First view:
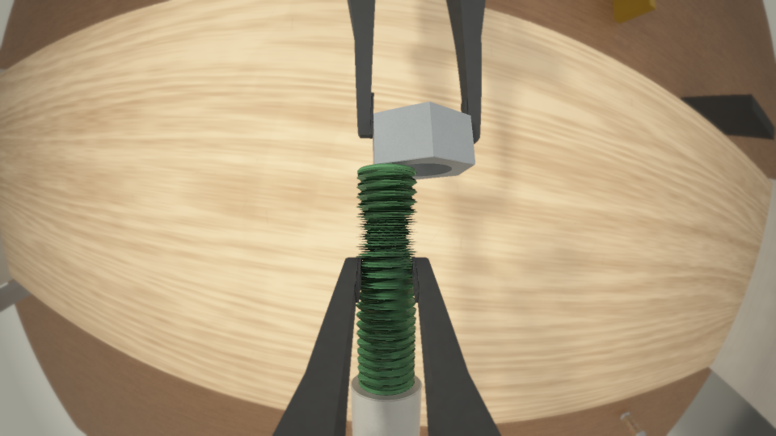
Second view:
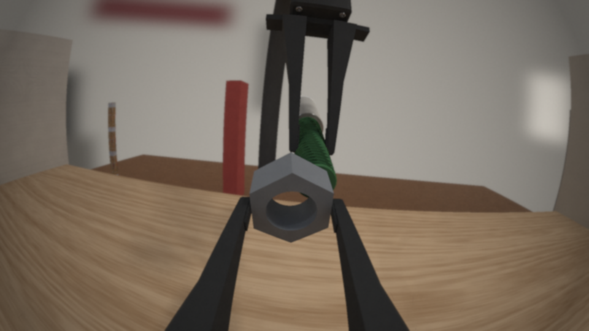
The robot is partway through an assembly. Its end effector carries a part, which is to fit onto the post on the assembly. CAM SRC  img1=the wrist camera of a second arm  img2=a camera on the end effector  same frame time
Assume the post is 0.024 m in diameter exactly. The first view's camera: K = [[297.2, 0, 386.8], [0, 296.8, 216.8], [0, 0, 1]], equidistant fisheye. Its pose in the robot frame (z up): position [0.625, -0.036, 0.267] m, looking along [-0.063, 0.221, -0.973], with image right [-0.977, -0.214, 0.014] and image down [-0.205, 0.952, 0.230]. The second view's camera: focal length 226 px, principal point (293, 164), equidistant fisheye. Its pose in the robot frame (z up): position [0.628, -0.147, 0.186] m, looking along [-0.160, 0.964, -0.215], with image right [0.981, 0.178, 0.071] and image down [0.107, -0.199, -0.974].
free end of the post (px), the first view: (386, 170)
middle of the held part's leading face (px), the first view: (421, 170)
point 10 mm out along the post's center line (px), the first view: (386, 145)
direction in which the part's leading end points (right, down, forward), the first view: [0.03, 1.00, -0.05]
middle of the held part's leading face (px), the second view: (290, 188)
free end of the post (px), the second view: (316, 183)
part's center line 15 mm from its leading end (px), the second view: (291, 205)
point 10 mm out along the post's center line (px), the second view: (318, 193)
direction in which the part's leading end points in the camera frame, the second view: [-0.04, -0.49, 0.87]
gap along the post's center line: 1 mm
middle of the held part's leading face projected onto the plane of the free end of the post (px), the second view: (290, 187)
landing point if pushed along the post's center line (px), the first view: (421, 172)

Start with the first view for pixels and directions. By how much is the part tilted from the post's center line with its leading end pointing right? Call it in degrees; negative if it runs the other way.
2

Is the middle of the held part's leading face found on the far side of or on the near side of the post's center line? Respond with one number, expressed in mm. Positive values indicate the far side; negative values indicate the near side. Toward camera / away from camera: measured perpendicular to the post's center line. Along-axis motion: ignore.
5

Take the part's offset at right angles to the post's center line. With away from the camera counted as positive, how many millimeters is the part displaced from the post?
5 mm

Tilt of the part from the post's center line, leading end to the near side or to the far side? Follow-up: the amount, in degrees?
0 degrees

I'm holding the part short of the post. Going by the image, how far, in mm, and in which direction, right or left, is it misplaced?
14 mm, right

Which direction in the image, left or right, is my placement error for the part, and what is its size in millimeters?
Right, 14 mm
